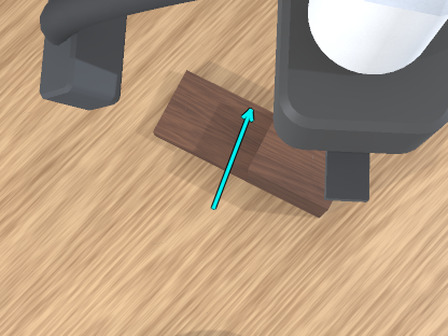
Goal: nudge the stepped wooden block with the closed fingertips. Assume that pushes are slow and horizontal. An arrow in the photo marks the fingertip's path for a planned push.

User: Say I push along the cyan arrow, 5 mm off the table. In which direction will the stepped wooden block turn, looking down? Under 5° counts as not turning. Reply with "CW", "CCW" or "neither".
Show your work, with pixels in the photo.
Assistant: The push goes from (213, 207) to (250, 110).
In the photo, it goes mostly up.
The center of mass is at (281, 153). Projected to the push's height, it's at (279, 157).
The push's line passes left of the center of mass.
Pushing up, left of the center of mass, turns it clockwise.
Answer: CW
